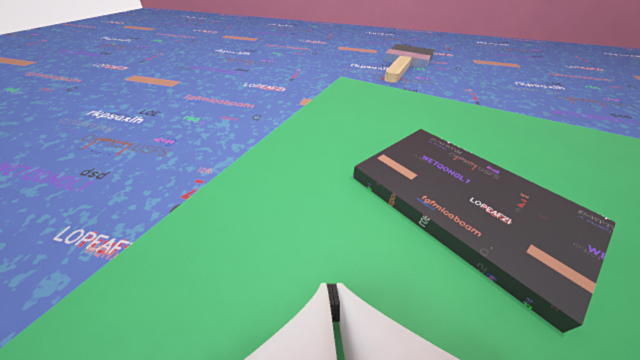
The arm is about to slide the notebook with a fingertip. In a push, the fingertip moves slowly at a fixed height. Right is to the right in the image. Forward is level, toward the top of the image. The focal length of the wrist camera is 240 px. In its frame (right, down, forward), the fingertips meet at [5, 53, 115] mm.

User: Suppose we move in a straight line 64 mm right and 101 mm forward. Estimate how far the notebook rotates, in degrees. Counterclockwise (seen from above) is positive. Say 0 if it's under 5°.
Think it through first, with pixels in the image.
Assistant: The push goes from [331, 291] to [407, 162].
In the image, it goes mostly up.
The center of mass is at [468, 197].
The push's line passes left of the center of mass.
Pushing up, left of the center of mass, turns it clockwise.
Answer: -29
